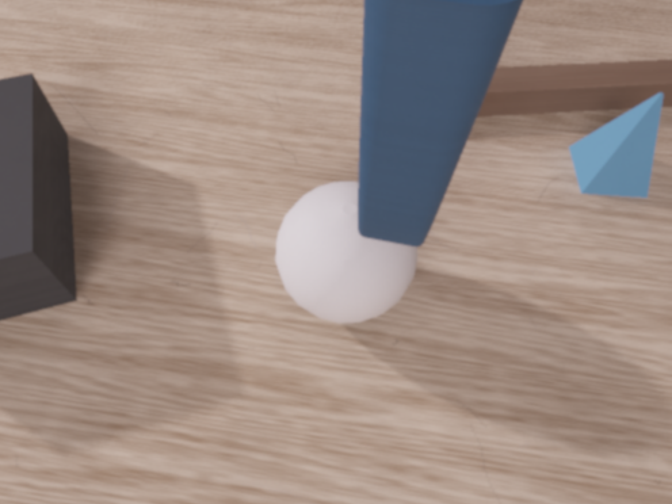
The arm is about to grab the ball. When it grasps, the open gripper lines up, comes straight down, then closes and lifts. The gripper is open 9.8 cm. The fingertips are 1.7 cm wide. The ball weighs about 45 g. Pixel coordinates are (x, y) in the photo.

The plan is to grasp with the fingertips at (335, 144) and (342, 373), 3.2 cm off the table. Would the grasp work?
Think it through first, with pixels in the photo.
Way in: clear.
The fingers overlap it by 2.0 cm from their tips.
Width at the pads: 4.9 cm
Once gripped, the pads press on it about 10° from head-on.
Weight: about 45 g
Center of mass: (346, 252), 0.3 cm horizontally from the middle of where it's gripped
The pads can hold that.
Answer: Yes
